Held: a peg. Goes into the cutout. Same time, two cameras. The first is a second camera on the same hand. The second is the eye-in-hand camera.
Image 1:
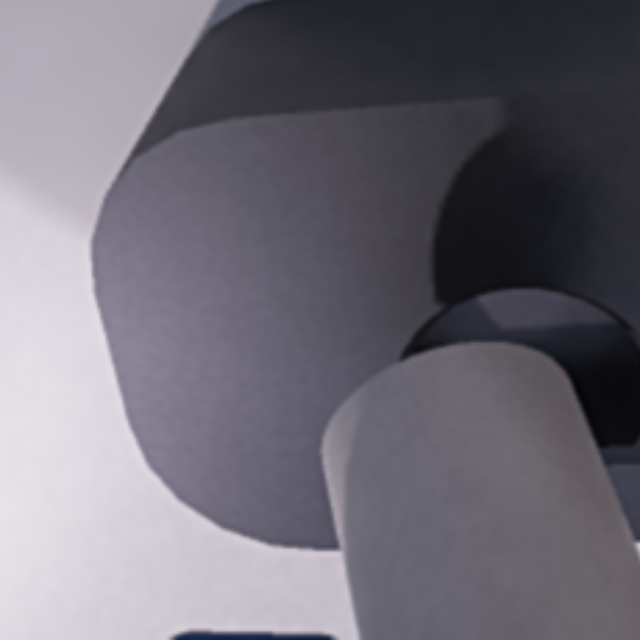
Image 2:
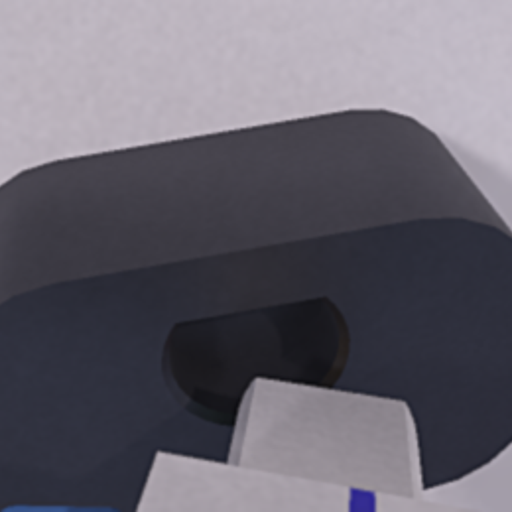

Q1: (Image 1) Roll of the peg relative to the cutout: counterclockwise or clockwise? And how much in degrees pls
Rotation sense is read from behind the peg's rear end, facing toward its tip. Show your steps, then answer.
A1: Across its tip, its midline runs from (322, 449) to (570, 407)
Matched to the cutout, that would run from (323, 462) to (571, 394)
So it's rolled about 10° clockwise
Answer: 10° clockwise

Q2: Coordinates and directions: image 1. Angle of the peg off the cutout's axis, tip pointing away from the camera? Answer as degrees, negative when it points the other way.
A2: -15

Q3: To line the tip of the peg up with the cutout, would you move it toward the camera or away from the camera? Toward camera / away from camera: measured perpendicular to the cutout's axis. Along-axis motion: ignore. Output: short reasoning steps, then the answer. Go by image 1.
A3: Image 1: tip at (449, 428), cutout at (528, 400)
Image 2: tip at (325, 435), cutout at (256, 356)
Let g be the gap along the axis, d the offset away from image 1's camera, and s the offset to the right in image 1
s ≈ -5.1 mm
In image 1 it looks 1.7 mm out along the axis: 0.64 g + 0.77 d + 0.03 s = 1.7
In image 2 it looks 8.0 mm out along the axis: 0.7 g - 0.69 d - 0.17 s = 8.0
Solving: g = 6.9 mm, d = -3.3 mm
Answer: Away

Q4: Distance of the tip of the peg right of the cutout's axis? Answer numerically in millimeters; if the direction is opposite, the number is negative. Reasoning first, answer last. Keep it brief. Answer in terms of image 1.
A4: Tip at (449, 428), cutout at (528, 400)
Gap along the axis ≈ 6.9 mm
Pushed straight in, it lands at (454, 356)
Its miss has a component of 75.6 px left
Scale that way ≈ 14.94 px/mm
Offset = 75.6 / 14.94 = 5.1 mm
Answer: -5.1

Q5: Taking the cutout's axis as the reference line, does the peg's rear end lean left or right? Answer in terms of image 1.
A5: Right

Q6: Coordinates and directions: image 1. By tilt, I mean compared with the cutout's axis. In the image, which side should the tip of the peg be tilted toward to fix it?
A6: Right
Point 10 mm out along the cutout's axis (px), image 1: (529, 513)
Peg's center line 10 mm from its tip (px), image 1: (495, 582)
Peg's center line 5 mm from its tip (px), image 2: (323, 469)
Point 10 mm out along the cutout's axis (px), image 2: (280, 440)
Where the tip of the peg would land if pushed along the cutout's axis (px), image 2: (305, 378)

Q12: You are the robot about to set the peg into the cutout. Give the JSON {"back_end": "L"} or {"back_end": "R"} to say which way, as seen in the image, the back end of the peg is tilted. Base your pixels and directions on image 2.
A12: {"back_end": "L"}

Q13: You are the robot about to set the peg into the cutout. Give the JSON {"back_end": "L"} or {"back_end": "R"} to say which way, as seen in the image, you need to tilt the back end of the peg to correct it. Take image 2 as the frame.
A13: {"back_end": "R"}
